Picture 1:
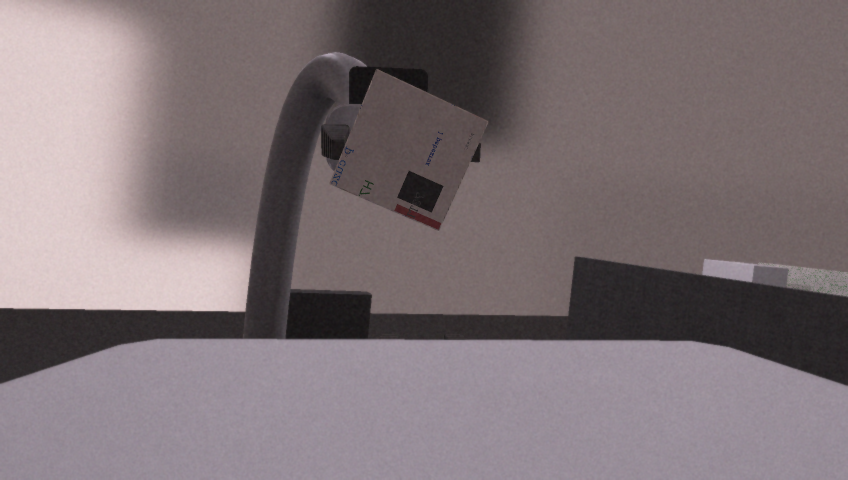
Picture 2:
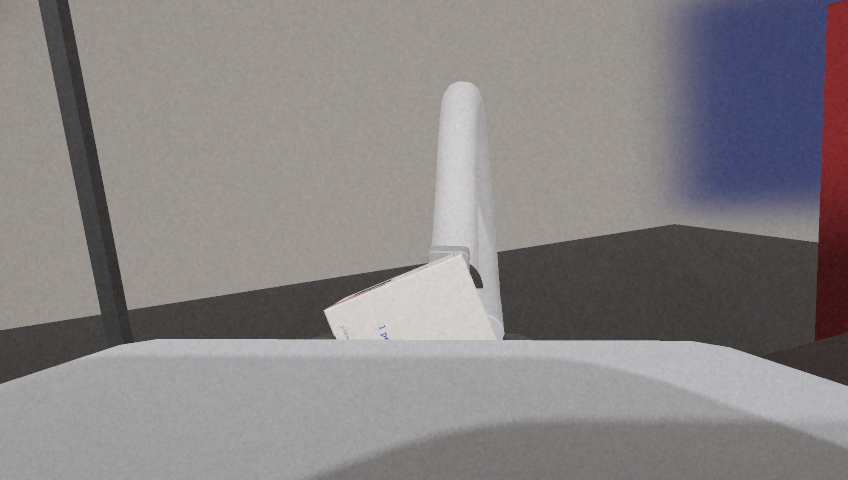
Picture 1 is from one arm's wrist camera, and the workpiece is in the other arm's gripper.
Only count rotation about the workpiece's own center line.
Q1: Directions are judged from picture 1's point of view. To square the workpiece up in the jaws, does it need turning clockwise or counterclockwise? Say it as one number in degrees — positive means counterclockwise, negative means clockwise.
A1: 22.7
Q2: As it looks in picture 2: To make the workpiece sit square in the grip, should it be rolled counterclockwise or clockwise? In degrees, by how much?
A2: 22.7 degrees clockwise
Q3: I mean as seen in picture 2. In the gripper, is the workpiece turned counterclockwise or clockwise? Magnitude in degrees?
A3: 22.7 degrees counterclockwise
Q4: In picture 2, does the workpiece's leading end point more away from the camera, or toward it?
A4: Away
